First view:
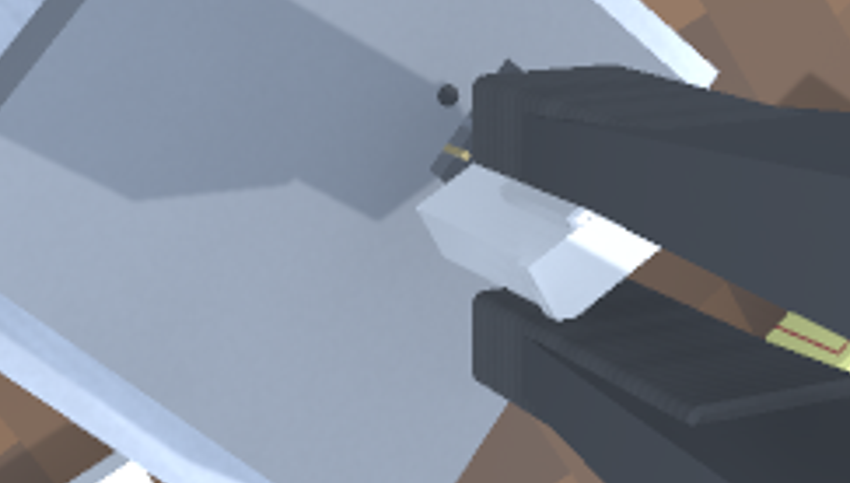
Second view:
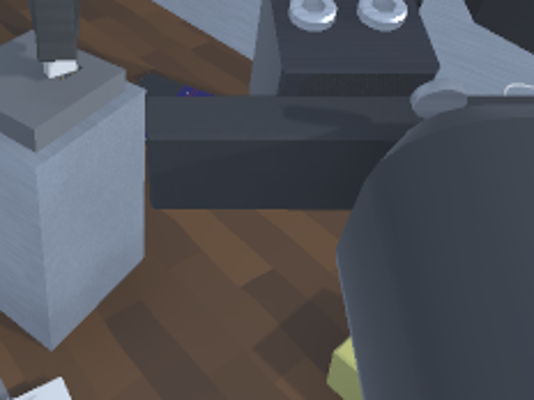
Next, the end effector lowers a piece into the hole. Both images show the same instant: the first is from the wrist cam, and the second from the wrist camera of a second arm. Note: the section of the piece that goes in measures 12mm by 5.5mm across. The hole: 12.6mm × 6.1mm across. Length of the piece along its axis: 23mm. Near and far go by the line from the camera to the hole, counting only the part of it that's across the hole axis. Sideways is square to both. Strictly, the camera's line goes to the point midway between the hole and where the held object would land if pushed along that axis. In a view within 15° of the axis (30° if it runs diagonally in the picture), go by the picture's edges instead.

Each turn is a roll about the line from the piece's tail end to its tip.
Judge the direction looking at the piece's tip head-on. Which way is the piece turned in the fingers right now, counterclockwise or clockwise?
Clockwise

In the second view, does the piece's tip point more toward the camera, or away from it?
Away
